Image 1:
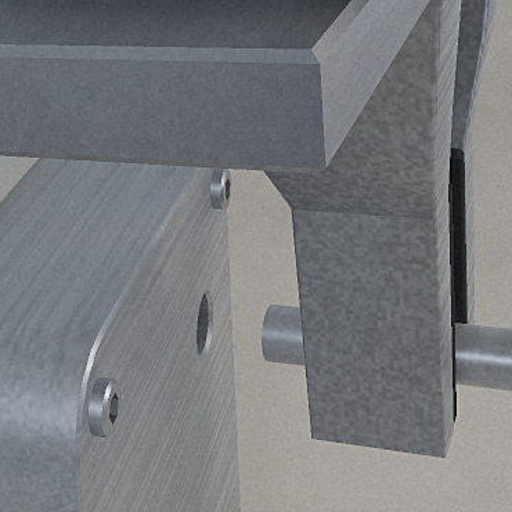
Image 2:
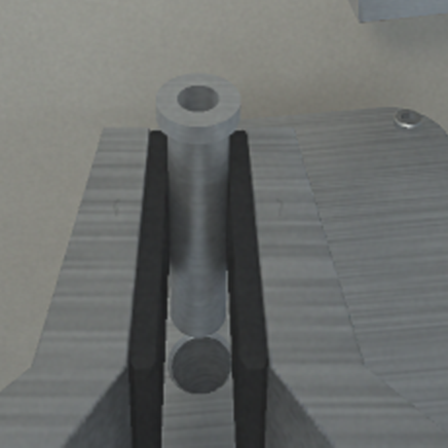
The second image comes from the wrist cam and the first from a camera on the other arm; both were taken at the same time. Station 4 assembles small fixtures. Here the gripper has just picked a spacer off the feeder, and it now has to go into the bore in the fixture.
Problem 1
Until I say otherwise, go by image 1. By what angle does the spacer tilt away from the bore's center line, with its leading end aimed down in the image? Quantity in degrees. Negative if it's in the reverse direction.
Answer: -1
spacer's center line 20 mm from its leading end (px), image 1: [457, 353]
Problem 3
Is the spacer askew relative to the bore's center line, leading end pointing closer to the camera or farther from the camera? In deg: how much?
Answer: farther, 6 degrees
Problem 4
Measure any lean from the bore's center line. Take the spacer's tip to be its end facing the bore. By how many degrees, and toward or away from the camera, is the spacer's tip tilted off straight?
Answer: 6 degrees, away from the camera.
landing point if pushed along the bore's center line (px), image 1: [204, 326]
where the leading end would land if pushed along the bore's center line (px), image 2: [203, 361]
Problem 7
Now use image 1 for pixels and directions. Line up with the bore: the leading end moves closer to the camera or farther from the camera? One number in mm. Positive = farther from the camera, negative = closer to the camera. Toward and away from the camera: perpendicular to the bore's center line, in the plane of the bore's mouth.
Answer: 0.3
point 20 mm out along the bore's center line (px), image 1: [387, 343]
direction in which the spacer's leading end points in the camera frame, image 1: [-0.91, -0.03, 0.41]
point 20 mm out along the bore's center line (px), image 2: [185, 218]
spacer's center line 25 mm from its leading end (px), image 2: [198, 125]
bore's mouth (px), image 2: [201, 361]
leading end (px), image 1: [269, 332]
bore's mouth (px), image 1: [205, 325]
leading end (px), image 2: [198, 311]
